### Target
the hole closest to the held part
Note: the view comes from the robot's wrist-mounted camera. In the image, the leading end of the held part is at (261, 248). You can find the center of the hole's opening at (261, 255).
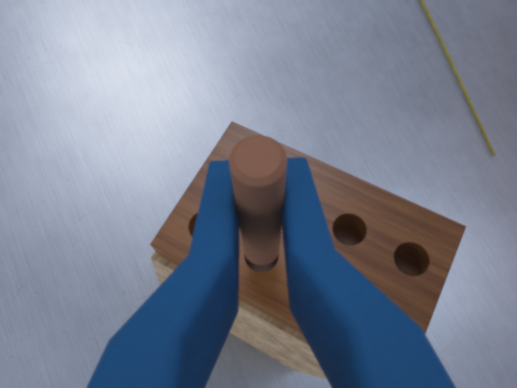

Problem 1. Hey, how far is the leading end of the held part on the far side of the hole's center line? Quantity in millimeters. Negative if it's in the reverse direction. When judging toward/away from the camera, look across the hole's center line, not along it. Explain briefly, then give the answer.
Tip at (261, 248), hole at (261, 255)
Gap along the axis ≈ 8.1 mm
Pushed straight in, it lands at (262, 257)
Its miss has a component of 2.3 px to the near side
Scale that way ≈ 3.41 px/mm
Offset = 2.3 / 3.41 = 0.7 mm
Answer: -0.7
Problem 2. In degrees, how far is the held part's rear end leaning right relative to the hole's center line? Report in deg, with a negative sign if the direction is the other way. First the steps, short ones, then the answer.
Tip at (261, 248)
50 mm back along its center line: (258, 160)
If it were straight, that would be at (253, 157)
The difference has a component of 3.8 px right
At about 6.04 px/mm, that's 3.8 / 6.04 = 0.6 mm
Its rear end leans asin(0.6 / 50) = 1° that way, so its tip points left
Answer: 1
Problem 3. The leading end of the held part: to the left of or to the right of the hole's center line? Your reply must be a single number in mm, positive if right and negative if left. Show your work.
Tip at (261, 248), hole at (261, 255)
Gap along the axis ≈ 8.1 mm
Pushed straight in, it lands at (262, 257)
Its miss has a component of 0.6 px right
Scale that way ≈ 3.52 px/mm
Offset = 0.6 / 3.52 = 0.2 mm
Answer: 0.2
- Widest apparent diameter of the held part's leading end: 28 px
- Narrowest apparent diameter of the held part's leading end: 27 px
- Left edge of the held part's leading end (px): (247, 249)
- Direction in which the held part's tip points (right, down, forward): [0.02, 0.41, 0.91]
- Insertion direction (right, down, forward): [0.03, 0.41, 0.91]
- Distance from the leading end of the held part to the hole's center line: 0.7 mm
